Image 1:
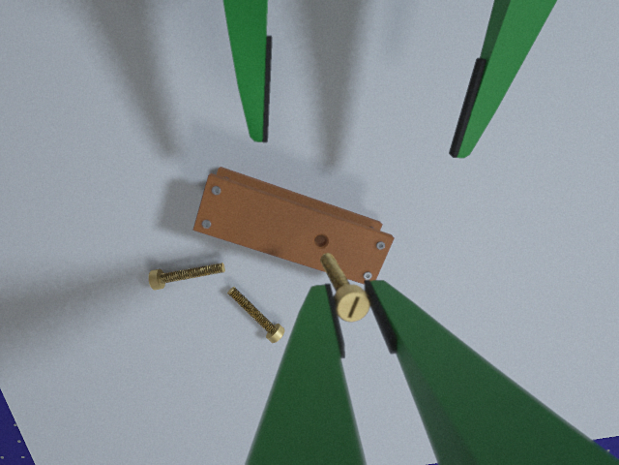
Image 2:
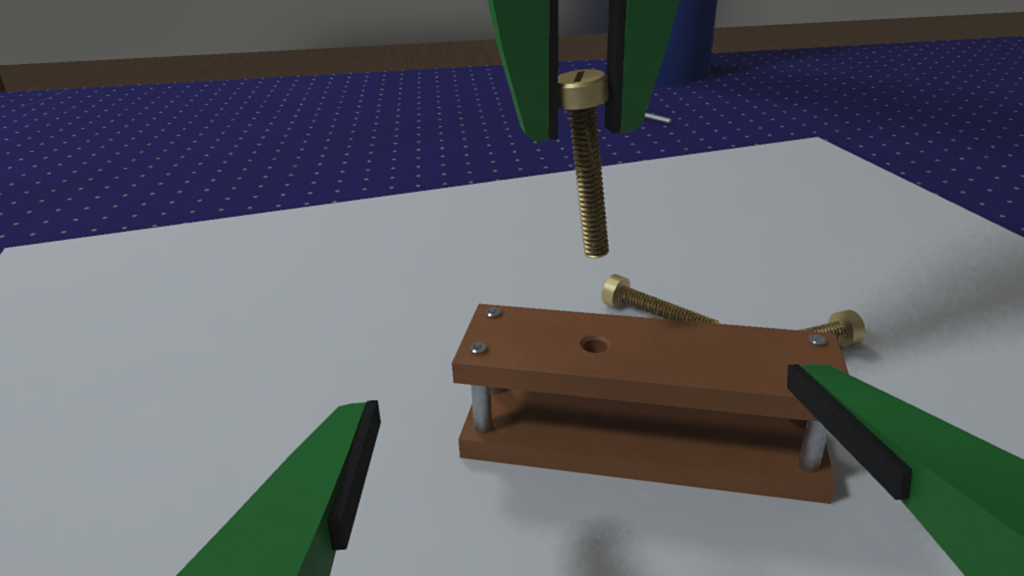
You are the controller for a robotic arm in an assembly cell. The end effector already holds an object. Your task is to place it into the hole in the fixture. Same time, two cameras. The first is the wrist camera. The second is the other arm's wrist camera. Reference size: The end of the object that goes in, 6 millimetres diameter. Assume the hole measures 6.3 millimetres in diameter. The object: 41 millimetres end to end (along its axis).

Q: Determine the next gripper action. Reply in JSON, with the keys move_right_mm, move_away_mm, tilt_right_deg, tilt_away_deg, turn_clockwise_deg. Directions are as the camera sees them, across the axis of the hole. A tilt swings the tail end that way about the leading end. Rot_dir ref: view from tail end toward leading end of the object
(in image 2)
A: {"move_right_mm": 0.4, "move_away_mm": 0.9, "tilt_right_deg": 7, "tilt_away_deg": 1, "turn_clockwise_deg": 0}
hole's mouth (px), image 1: (320, 241)
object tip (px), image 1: (326, 259)
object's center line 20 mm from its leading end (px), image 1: (338, 279)
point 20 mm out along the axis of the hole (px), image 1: (324, 255)
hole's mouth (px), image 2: (595, 343)
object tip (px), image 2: (596, 252)
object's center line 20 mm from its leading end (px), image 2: (588, 172)
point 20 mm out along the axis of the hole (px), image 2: (597, 274)
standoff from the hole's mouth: 26.4 mm
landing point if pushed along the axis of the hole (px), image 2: (593, 345)
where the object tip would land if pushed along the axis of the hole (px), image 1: (322, 239)

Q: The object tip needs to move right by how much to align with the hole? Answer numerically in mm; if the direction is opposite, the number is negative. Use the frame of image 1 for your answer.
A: -0.8
